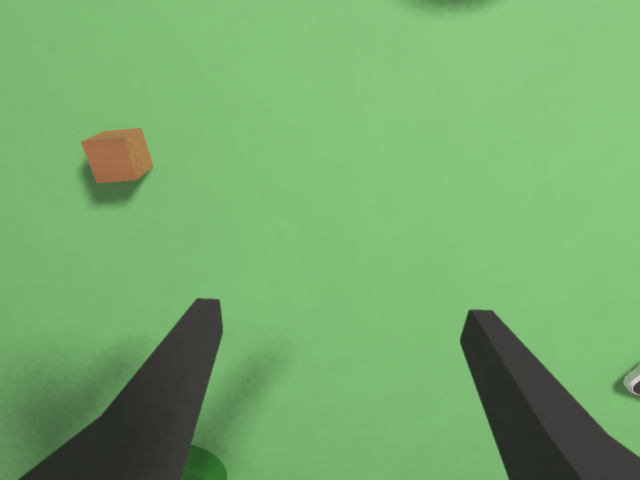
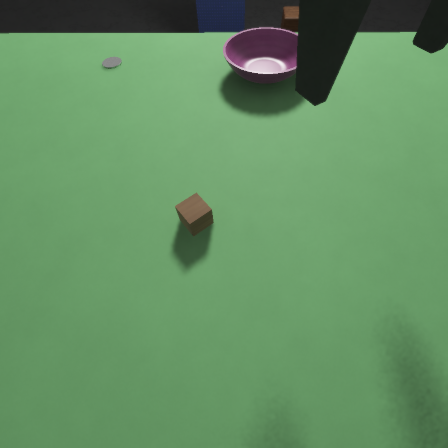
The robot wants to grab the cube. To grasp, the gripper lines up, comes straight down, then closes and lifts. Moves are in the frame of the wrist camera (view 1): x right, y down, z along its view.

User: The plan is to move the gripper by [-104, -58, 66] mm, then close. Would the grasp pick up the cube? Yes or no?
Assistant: Yes
